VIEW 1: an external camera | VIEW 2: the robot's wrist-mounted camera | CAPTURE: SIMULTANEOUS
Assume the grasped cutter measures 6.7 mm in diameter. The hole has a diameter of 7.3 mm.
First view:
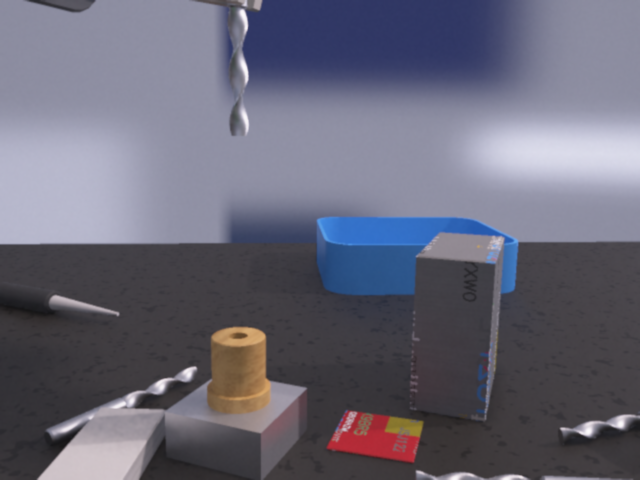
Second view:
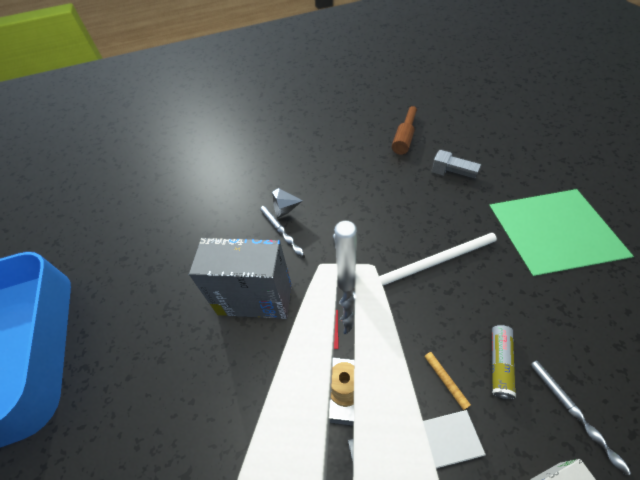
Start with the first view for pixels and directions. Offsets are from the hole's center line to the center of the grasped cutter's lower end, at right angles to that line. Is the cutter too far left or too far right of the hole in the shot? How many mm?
Right, 1.2 mm
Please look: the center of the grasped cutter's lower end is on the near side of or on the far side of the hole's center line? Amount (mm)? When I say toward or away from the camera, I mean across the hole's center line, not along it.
3.0 mm to the near side
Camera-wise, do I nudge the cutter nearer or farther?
farther
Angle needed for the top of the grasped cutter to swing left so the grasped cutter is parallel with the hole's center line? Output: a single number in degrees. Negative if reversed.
0
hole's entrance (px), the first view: (238, 335)
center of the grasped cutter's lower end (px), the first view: (238, 135)
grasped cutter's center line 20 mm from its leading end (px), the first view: (238, 77)
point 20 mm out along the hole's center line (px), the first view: (237, 284)
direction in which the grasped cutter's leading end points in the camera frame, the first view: [-0.01, 0.98, 0.19]
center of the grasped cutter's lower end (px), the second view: (347, 328)
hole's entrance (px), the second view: (344, 377)
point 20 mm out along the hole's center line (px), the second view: (344, 368)
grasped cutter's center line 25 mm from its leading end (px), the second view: (346, 304)
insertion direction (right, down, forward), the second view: [0.07, 0.59, 0.80]
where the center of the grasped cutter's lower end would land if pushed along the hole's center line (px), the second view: (347, 373)
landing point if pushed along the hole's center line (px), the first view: (241, 338)
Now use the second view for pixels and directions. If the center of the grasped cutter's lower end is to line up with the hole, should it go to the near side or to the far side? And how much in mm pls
2.3 mm to the near side
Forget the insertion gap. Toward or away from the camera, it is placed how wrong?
Too far away from the camera
